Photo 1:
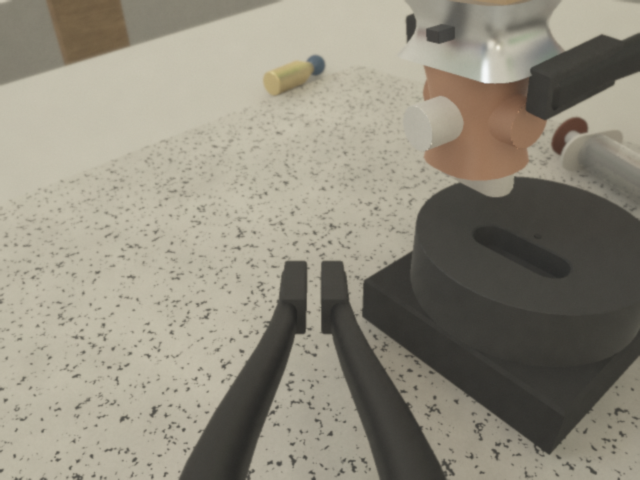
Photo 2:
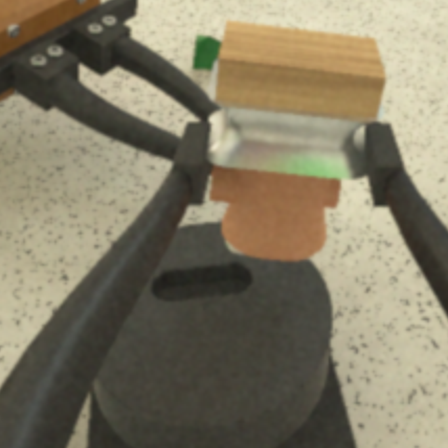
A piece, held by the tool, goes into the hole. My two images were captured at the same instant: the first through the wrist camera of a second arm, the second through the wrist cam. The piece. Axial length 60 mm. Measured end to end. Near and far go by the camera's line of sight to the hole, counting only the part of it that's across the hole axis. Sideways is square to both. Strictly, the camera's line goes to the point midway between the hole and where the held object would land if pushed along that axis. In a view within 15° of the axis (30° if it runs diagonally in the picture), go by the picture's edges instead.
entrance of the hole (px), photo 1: x=520, y=249
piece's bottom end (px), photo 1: x=473, y=179
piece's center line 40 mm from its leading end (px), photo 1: x=479, y=32
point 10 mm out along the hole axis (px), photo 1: x=527, y=218
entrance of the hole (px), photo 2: x=202, y=281
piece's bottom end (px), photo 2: x=271, y=247
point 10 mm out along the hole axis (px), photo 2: x=200, y=256
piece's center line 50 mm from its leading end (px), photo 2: x=296, y=87
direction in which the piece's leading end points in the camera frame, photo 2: [-0.13, 0.86, 0.49]
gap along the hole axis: 13.0 mm
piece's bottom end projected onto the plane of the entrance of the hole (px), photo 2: x=270, y=279
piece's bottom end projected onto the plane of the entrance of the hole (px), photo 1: x=467, y=217
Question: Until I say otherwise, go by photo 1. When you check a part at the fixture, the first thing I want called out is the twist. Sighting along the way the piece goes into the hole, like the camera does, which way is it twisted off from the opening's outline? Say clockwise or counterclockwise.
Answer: clockwise
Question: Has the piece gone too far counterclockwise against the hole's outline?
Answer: No
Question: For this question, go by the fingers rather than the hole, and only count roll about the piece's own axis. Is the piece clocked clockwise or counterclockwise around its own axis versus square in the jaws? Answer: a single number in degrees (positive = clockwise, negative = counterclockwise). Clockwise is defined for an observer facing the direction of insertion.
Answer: -0.2
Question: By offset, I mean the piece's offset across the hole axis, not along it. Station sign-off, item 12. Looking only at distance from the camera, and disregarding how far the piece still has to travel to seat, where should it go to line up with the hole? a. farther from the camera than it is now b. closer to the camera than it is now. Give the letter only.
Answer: b
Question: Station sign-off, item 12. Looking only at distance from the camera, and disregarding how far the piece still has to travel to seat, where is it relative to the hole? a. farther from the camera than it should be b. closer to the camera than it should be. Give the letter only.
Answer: a
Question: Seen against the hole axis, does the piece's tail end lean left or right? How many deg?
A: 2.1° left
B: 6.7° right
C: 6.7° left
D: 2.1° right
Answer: C
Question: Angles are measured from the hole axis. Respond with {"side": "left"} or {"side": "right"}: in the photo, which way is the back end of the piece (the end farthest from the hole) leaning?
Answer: {"side": "left"}
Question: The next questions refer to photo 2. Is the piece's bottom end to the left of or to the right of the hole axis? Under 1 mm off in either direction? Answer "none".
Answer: right
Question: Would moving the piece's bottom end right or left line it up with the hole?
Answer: left
